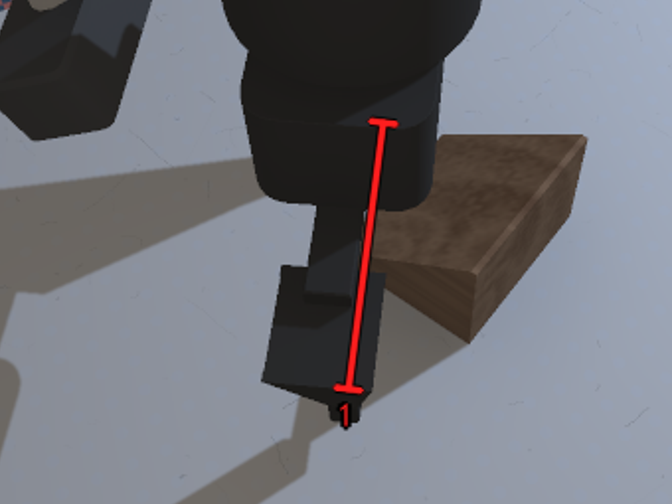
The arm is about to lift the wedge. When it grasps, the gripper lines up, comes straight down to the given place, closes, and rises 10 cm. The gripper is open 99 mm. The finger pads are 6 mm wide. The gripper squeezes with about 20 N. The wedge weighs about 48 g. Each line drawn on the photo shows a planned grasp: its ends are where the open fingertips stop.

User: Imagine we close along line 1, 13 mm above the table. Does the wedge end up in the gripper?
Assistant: No
